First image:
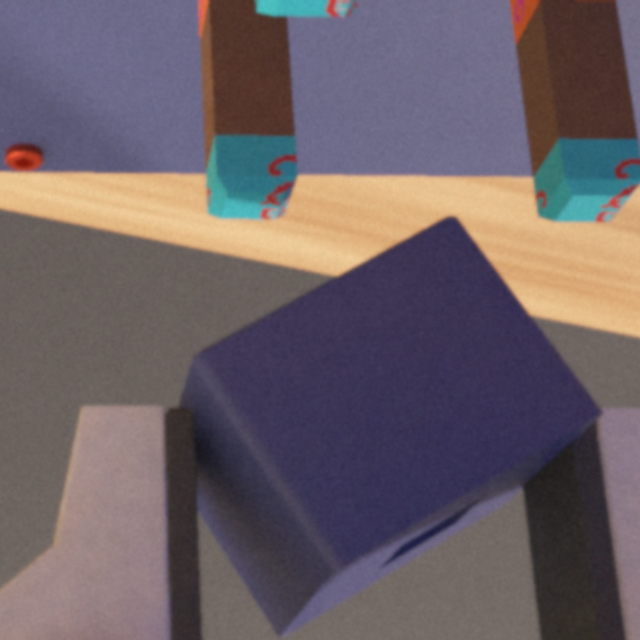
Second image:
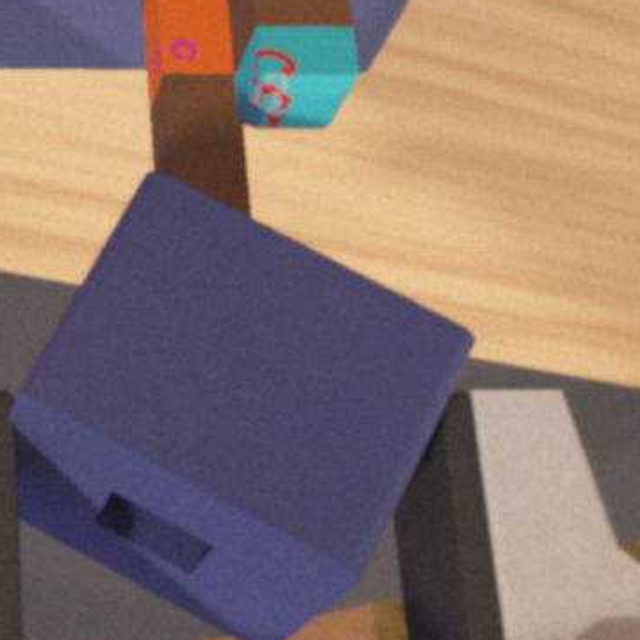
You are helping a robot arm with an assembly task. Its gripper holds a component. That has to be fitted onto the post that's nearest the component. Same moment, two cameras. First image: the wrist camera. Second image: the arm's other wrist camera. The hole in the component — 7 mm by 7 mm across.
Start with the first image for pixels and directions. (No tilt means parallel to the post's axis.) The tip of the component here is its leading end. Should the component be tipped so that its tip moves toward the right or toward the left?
Its tip should move toward the right.

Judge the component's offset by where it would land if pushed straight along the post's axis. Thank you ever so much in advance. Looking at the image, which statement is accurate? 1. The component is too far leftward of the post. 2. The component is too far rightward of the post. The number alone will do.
2

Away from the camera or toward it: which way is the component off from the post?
toward

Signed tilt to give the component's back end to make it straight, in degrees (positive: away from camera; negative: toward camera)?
-6°

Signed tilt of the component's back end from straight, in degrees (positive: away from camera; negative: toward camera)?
+6°
